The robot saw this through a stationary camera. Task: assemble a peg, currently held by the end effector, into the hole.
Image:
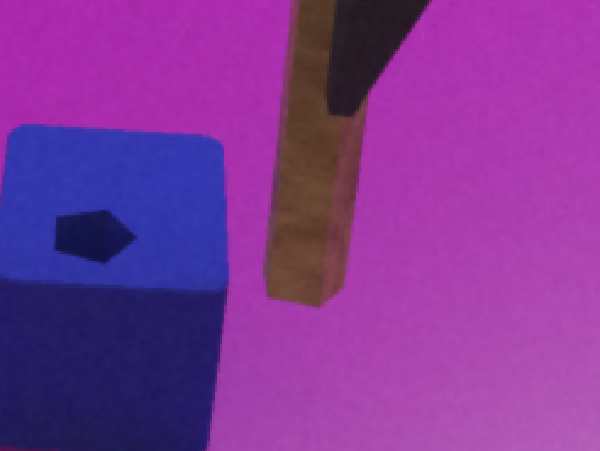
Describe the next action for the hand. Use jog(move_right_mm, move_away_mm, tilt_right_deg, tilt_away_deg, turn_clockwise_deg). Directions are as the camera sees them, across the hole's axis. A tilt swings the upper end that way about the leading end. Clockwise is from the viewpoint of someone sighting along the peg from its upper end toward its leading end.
jog(-40.2, 11.1, 1, -11, 2)

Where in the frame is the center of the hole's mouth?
[91, 235]

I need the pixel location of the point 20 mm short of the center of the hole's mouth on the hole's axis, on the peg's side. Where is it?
[97, 152]

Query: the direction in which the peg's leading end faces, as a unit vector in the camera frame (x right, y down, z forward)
[-0.06, 0.90, 0.44]

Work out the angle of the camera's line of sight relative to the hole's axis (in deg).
50 degrees

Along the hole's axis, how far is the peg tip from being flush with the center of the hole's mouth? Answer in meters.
0.003 m

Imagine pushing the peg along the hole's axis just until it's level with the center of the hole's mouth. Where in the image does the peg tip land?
[299, 296]

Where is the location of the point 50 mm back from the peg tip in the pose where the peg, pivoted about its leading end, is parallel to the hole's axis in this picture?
[335, 63]
